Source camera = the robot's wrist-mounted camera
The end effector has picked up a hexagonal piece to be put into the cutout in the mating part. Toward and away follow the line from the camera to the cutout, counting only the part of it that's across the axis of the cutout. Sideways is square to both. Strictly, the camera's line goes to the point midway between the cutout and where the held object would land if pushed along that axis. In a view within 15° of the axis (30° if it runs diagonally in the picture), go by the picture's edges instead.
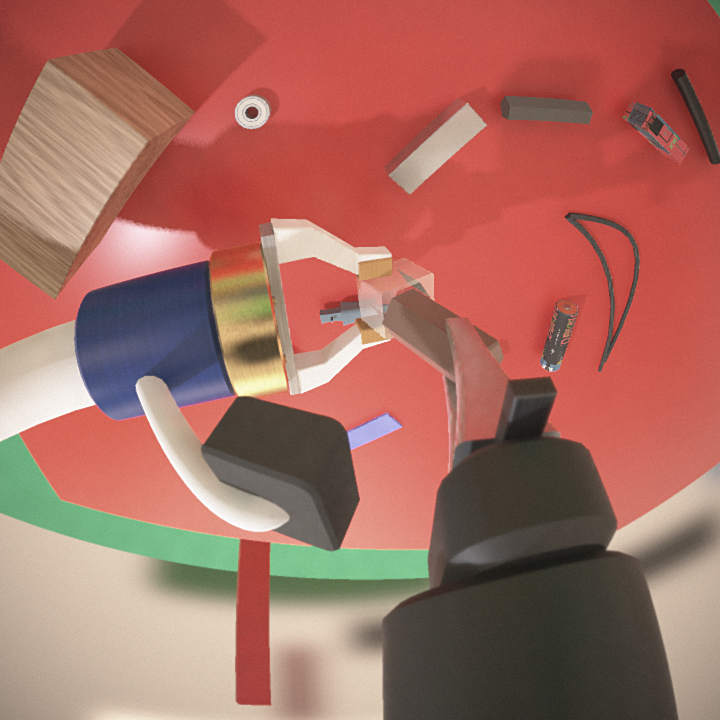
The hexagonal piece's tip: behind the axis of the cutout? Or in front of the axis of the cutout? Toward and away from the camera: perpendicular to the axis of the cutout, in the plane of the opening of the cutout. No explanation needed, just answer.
in front

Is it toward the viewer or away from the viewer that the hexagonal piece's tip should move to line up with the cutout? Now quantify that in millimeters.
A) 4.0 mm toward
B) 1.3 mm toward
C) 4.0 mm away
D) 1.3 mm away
C

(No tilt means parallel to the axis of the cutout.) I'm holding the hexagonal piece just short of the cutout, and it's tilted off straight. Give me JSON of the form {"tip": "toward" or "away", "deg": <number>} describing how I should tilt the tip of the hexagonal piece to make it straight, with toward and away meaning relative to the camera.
{"tip": "away", "deg": 4}

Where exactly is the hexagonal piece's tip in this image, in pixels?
(401, 312)

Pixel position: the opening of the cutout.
(409, 306)

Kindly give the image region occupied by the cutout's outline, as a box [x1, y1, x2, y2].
[388, 283, 429, 329]

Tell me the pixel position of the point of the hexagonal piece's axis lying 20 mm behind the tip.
(428, 330)

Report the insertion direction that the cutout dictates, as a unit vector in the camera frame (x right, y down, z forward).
[-0.52, -0.51, 0.69]

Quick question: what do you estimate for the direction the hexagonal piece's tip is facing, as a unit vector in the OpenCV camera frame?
[-0.58, -0.50, 0.64]

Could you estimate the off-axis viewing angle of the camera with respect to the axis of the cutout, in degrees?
47 degrees

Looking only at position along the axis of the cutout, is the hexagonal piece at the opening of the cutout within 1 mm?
yes

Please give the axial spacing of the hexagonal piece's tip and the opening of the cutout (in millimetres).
0.9 mm

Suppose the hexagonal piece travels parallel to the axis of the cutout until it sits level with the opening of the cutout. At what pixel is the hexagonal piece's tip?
(400, 311)

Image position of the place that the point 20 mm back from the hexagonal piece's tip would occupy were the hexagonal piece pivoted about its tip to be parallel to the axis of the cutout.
(426, 330)
